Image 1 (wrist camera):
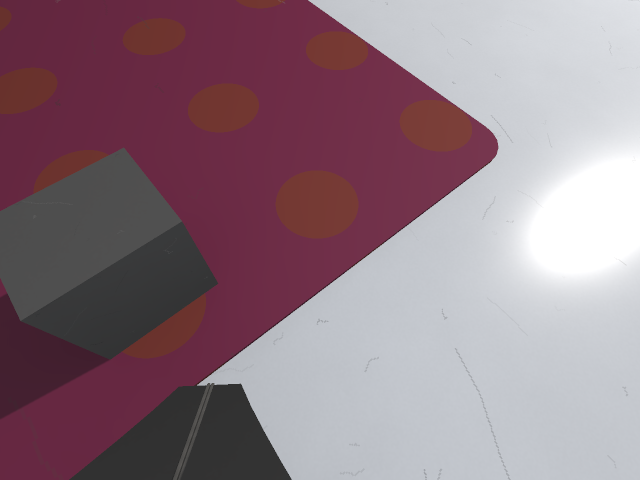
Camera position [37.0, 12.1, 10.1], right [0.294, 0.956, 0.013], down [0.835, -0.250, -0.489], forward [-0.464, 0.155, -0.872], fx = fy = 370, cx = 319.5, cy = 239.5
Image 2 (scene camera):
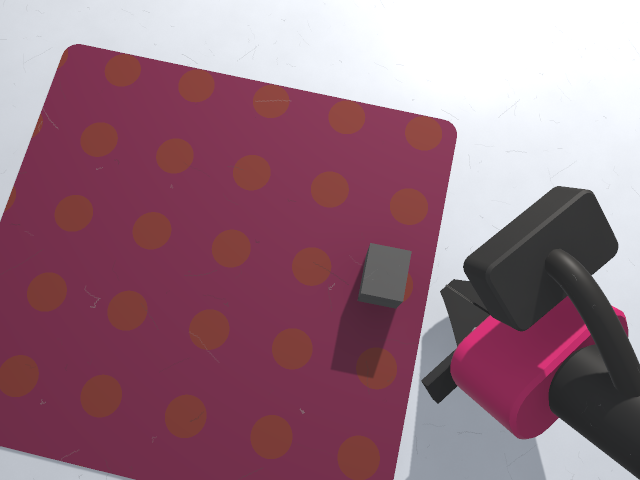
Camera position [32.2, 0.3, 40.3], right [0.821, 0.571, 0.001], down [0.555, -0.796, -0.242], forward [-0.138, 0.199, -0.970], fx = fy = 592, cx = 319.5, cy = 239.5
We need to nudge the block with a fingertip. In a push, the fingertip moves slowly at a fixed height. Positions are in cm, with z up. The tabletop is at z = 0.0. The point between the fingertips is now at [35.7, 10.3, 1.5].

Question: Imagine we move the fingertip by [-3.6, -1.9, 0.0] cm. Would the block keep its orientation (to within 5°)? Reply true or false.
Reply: false

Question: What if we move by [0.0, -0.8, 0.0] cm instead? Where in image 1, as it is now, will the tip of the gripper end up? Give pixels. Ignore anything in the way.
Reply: [175, 422]

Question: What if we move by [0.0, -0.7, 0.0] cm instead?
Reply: [180, 420]
